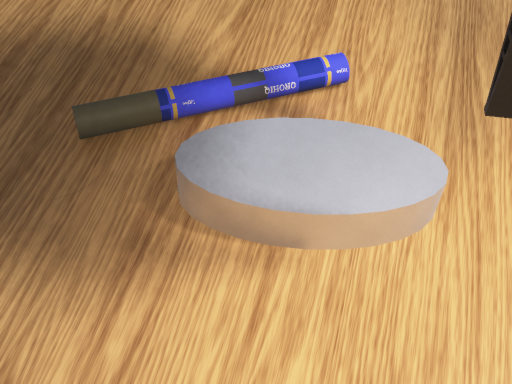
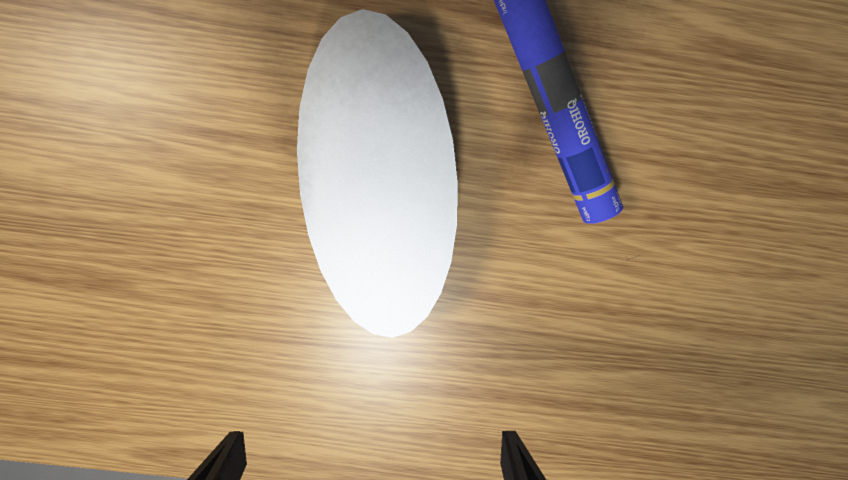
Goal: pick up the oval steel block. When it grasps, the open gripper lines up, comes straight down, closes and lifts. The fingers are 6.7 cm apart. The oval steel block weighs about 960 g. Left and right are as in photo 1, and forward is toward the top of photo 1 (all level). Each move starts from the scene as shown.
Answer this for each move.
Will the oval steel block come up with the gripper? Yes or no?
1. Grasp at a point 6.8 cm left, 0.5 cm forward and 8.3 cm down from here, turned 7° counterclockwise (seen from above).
Yes
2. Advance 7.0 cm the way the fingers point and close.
No
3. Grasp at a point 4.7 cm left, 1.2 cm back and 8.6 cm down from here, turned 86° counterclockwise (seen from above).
No
